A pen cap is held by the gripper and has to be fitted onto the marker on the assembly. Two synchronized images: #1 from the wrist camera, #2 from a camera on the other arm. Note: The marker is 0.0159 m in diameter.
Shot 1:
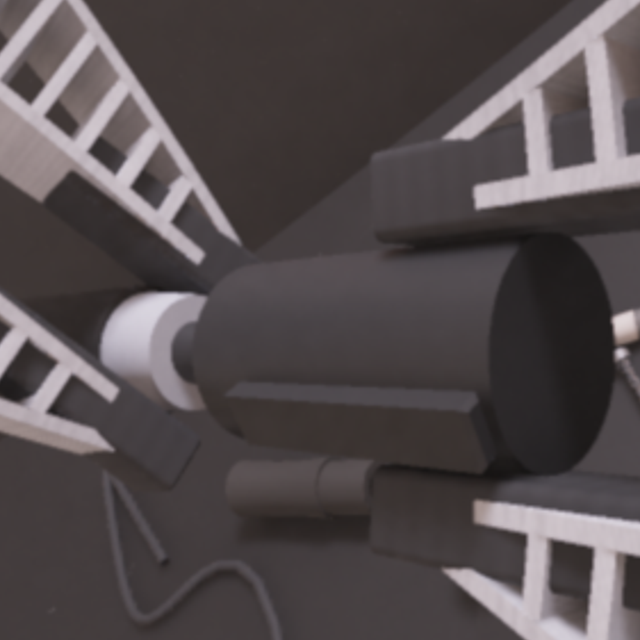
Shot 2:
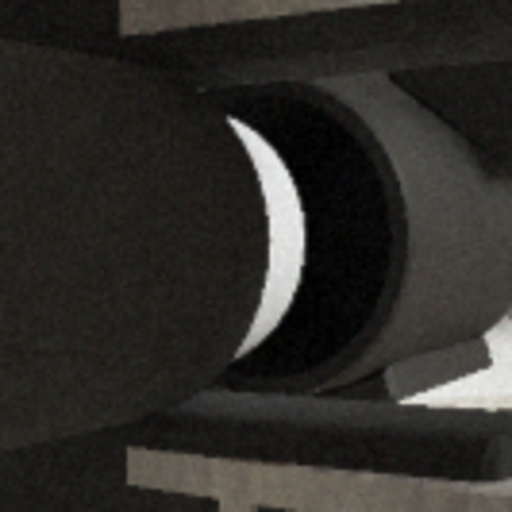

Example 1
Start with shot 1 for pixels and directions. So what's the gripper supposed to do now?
It's lined up and straight, so slide it straight on.
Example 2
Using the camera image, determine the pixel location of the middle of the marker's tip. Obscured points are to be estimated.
(228, 352)
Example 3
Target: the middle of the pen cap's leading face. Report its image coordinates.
(261, 353)
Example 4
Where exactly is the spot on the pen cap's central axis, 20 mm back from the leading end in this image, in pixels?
(388, 353)
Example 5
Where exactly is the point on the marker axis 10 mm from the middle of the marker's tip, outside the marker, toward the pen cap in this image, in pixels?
(282, 353)
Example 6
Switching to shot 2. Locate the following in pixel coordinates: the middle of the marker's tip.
(229, 238)
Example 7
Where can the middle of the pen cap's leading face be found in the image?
(264, 237)
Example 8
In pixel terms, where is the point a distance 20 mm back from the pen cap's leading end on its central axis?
(353, 234)
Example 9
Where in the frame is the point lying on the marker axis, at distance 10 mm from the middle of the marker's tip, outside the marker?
(282, 236)
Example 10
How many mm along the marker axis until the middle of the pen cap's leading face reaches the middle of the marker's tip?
6.3 mm
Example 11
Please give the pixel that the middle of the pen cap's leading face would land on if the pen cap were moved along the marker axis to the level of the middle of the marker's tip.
(229, 238)
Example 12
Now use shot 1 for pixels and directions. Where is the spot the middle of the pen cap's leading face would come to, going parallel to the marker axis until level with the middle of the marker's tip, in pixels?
(228, 352)
